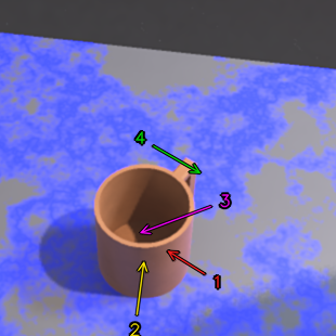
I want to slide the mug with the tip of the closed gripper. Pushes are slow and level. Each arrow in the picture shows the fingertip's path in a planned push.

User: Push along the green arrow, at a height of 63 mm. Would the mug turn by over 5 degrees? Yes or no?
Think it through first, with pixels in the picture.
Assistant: The push goes from (153, 146) to (199, 172).
In the picture, it goes mostly right.
The center of mass is at (148, 231). Projected to the push's height, it's at (148, 213).
The push's line passes above the center of mass.
Pushing right, above the center of mass, turns it clockwise.
Answer: Yes
